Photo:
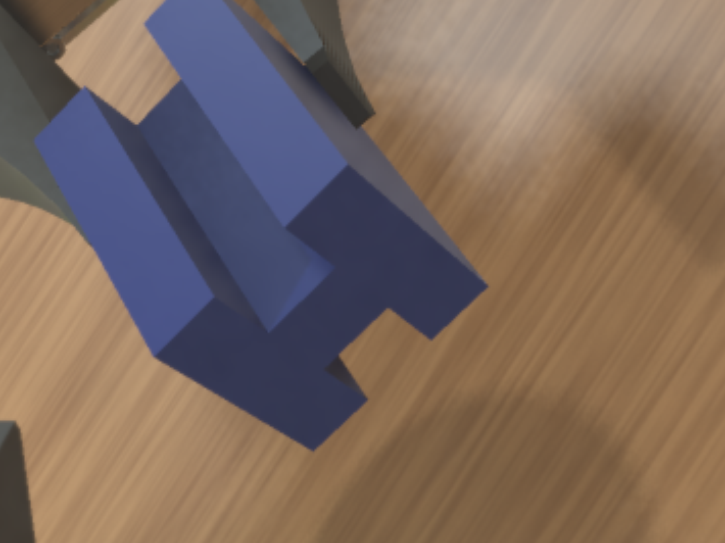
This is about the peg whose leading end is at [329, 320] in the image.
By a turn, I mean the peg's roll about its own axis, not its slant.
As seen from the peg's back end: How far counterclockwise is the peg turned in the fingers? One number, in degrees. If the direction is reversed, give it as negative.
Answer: -7
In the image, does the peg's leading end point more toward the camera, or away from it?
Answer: Toward
